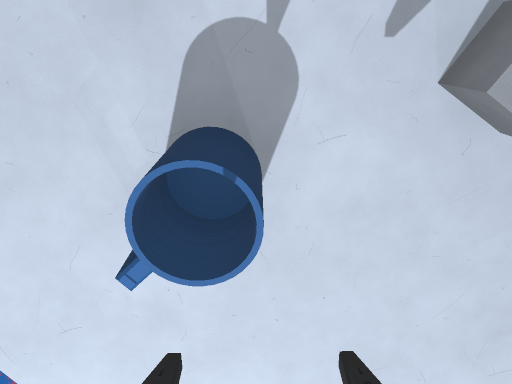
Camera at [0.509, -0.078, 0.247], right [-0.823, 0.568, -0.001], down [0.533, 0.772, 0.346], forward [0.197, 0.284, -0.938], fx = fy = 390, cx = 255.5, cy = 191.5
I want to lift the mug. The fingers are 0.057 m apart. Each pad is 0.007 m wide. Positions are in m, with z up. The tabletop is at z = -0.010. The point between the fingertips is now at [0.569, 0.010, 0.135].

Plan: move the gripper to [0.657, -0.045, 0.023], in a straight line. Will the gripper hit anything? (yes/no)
yes

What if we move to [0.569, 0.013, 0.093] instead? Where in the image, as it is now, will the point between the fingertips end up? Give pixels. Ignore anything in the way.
[263, 297]

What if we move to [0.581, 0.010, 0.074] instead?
[239, 280]

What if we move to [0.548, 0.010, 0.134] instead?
[308, 330]

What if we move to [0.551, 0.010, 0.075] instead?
[287, 253]

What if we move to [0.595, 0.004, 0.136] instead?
[192, 383]

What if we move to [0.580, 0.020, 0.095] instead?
[251, 320]
